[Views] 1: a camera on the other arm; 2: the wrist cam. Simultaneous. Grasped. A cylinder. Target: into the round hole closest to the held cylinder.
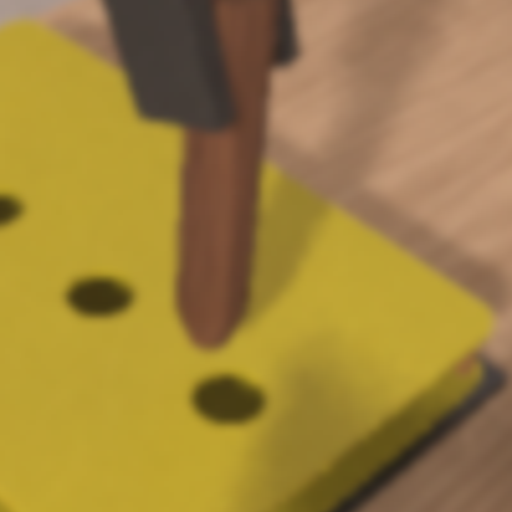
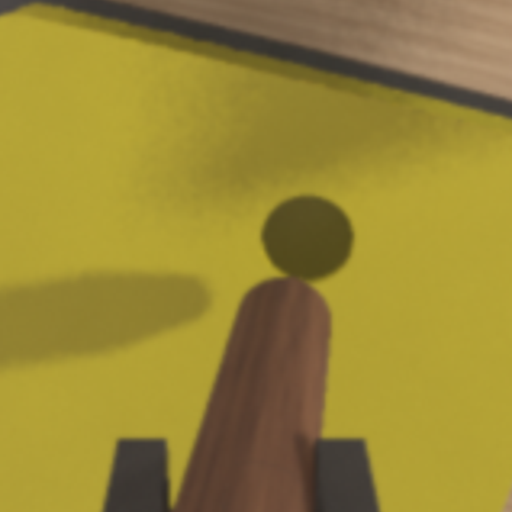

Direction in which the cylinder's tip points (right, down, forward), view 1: [-0.02, 0.72, 0.70]
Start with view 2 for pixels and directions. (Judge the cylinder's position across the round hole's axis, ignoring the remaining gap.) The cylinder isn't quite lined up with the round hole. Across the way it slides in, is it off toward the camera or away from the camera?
away
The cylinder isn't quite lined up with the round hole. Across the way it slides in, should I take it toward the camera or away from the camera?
toward
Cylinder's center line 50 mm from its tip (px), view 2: [260, 437]
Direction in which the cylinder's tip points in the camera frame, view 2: [0.11, -0.22, 0.97]
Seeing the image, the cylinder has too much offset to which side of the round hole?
The left
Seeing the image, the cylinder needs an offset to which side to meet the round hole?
The right
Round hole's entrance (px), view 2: [307, 239]
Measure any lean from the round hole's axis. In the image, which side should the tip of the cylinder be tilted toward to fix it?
Left
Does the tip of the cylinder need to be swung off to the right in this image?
No.
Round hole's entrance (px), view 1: [228, 396]
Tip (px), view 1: [208, 337]
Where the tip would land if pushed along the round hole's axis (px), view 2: [288, 279]
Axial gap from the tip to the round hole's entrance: 11.4 mm
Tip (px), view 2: [287, 301]
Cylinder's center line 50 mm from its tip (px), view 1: [223, 143]
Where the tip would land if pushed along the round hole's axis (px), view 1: [208, 372]
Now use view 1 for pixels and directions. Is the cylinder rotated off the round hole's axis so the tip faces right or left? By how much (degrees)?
Left, 2°
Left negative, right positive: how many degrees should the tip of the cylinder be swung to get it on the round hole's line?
2°
